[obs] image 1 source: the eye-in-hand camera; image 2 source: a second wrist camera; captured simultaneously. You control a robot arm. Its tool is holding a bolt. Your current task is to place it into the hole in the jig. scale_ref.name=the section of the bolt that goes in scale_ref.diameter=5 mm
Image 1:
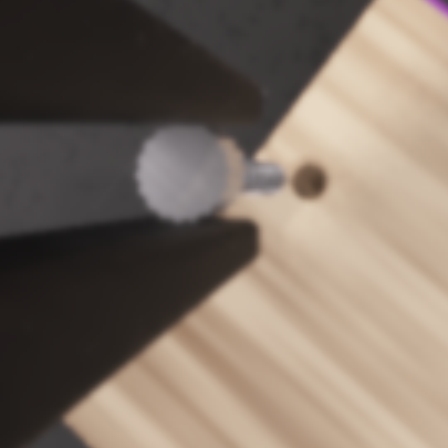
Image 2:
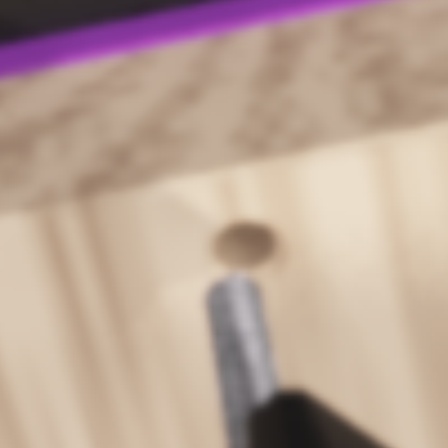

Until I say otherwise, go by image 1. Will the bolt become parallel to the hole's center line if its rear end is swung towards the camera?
No

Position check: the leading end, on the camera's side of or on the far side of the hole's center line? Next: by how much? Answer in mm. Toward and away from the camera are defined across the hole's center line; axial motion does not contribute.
2.9 mm to the far side

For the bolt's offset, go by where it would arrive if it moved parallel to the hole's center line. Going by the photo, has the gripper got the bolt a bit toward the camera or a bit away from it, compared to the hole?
A bit away from the camera, 2.9 mm.
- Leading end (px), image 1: (271, 178)
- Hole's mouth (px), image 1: (306, 182)
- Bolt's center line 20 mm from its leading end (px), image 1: (219, 174)
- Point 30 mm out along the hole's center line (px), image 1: (226, 177)
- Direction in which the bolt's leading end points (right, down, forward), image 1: [0.20, 0.07, 0.98]
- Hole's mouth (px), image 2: (245, 253)
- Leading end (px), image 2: (232, 293)
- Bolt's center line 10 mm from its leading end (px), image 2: (248, 385)
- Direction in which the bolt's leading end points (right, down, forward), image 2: [-0.15, -0.49, 0.86]
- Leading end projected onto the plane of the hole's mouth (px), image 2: (223, 236)
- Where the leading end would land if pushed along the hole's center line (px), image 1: (288, 179)
